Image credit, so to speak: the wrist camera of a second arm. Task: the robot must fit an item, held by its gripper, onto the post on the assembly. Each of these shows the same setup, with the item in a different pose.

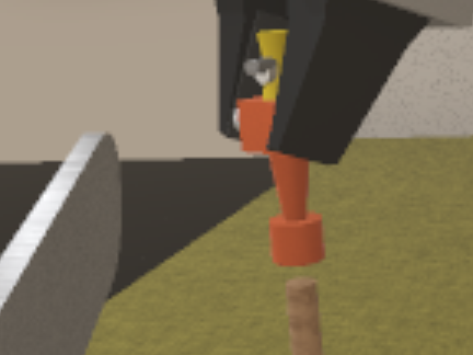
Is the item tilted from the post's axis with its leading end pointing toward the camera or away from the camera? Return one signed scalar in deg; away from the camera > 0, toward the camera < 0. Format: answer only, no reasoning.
0.0

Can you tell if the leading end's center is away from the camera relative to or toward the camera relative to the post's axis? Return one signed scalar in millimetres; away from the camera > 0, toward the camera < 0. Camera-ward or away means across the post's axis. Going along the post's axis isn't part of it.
0

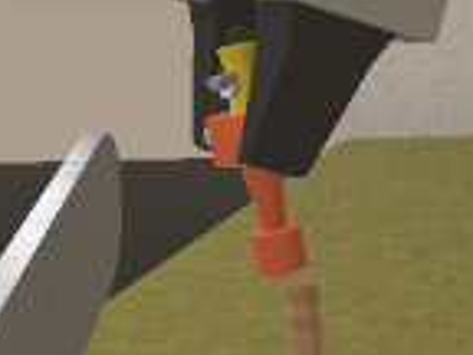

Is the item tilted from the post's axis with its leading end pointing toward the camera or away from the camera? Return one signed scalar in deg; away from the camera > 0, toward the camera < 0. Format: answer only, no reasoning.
-1.7

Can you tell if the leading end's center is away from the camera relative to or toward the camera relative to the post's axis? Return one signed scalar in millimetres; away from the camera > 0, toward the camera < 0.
2

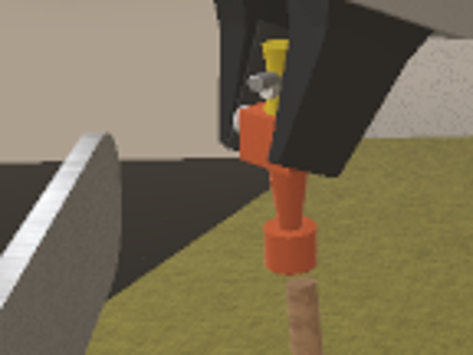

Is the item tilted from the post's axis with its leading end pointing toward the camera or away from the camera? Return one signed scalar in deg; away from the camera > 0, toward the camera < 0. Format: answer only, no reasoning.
9.7

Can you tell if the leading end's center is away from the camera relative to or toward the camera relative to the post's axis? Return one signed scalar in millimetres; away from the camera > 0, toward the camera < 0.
2

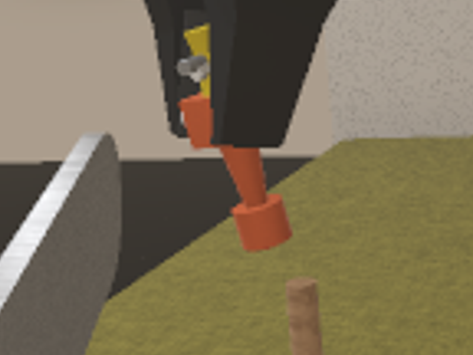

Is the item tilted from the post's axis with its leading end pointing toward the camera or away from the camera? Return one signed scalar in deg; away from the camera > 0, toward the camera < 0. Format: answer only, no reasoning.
1.7

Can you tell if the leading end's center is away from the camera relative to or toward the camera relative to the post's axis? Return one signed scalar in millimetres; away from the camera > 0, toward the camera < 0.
7

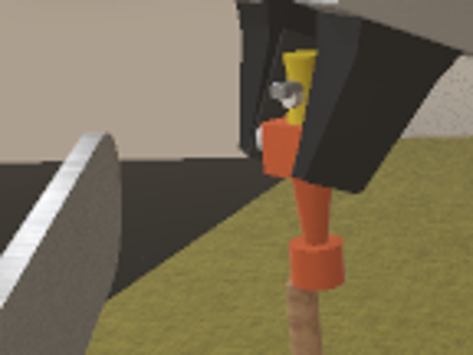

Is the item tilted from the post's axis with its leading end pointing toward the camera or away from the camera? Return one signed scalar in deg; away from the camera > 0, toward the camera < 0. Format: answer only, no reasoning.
2.7

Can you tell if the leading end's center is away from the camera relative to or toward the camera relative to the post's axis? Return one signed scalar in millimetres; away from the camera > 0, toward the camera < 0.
-2

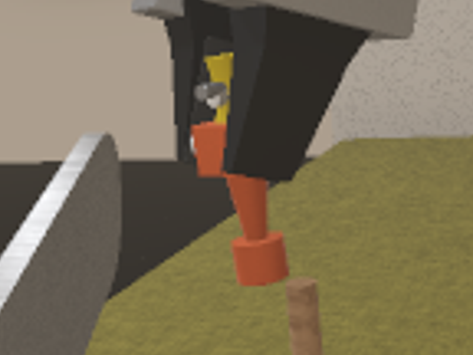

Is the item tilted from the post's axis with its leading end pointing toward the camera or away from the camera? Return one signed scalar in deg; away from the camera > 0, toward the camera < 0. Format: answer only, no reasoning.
-1.7

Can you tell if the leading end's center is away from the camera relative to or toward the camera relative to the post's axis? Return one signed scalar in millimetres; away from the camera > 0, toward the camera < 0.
2
